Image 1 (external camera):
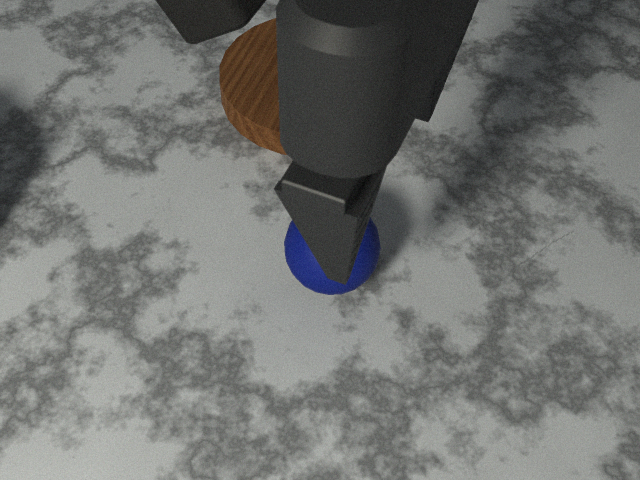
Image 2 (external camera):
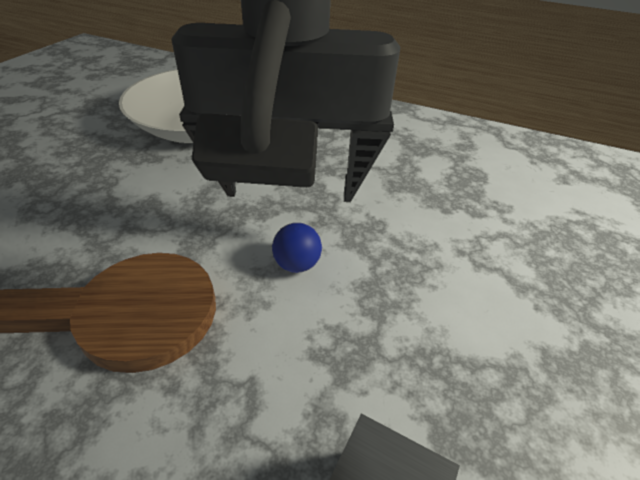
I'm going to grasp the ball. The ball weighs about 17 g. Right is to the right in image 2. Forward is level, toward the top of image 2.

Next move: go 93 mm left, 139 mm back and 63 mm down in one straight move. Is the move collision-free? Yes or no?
No
